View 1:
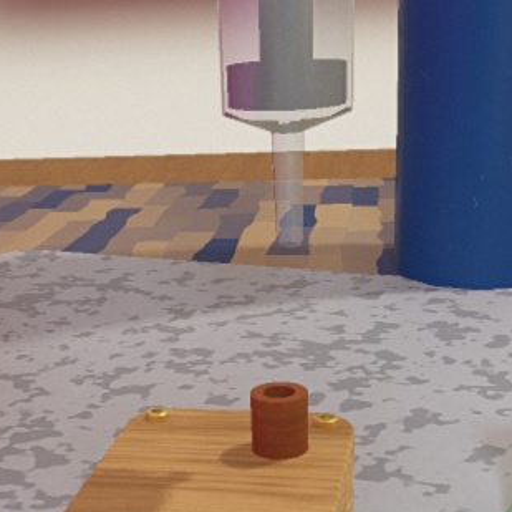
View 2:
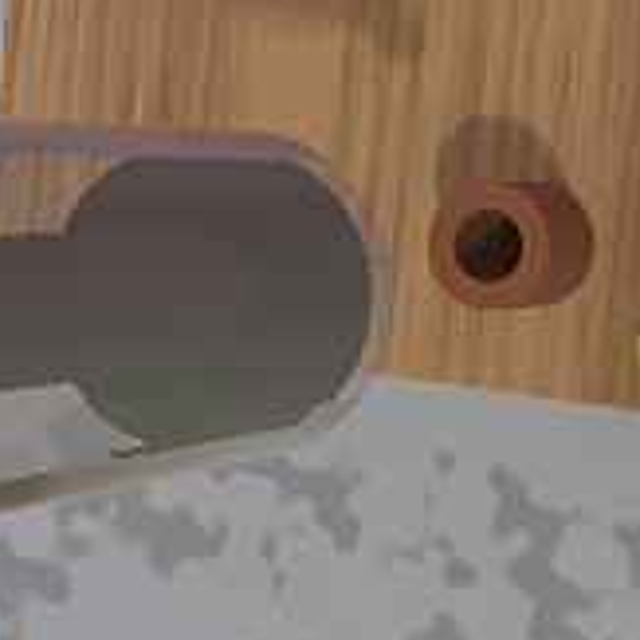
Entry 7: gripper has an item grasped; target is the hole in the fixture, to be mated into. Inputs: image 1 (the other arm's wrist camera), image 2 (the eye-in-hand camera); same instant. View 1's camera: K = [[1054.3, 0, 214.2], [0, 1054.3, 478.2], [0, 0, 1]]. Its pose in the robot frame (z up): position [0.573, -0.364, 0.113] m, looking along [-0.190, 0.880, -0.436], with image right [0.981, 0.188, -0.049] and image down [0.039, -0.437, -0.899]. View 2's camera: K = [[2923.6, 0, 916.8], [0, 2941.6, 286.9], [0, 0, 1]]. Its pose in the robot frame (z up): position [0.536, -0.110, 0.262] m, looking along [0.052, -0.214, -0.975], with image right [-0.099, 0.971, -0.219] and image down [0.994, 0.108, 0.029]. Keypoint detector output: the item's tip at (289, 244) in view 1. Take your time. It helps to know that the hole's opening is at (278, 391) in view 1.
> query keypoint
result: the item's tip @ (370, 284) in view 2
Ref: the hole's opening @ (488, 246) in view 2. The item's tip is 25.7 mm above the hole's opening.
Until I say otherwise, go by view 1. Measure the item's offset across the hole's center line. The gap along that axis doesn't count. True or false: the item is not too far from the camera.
False
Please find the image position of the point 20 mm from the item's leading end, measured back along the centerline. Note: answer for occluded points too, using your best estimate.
(287, 118)
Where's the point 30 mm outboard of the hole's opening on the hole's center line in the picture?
(274, 220)
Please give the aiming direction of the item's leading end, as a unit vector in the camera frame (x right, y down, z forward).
[0.05, 0.90, 0.43]
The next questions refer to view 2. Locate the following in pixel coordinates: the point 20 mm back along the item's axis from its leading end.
(247, 293)
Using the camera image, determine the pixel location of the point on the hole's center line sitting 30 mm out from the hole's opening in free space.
(329, 252)
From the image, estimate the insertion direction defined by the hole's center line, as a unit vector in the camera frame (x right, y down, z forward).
[0.22, -0.03, 0.98]
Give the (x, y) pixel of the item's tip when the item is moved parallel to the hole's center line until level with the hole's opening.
(501, 274)
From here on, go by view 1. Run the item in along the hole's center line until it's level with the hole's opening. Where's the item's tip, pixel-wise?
(291, 389)
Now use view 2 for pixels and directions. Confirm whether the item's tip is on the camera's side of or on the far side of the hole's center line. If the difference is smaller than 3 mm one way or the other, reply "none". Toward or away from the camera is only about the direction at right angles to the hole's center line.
none
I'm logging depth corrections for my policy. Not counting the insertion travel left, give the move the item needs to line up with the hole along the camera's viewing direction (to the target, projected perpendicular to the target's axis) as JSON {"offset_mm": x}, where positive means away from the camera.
{"offset_mm": 1}
